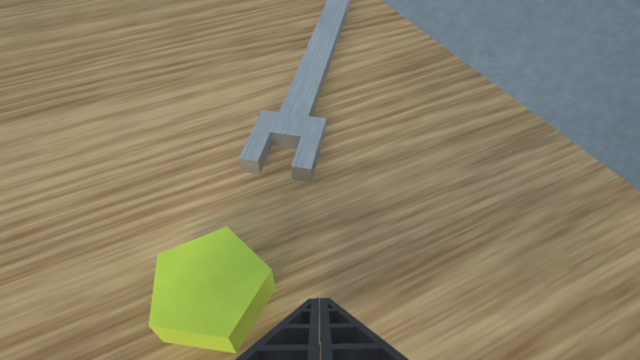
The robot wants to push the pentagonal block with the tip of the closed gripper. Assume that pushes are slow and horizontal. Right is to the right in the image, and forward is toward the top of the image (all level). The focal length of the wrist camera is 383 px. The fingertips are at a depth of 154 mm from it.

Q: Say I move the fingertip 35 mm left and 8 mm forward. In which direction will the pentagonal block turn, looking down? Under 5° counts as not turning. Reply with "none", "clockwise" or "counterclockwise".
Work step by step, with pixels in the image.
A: The push goes from (319, 312) to (234, 293).
In the image, it goes mostly left.
The center of mass is at (212, 289).
The push's line passes through the center of mass.
Pushing left, through the center of mass, slides it with almost no turn.
Answer: none
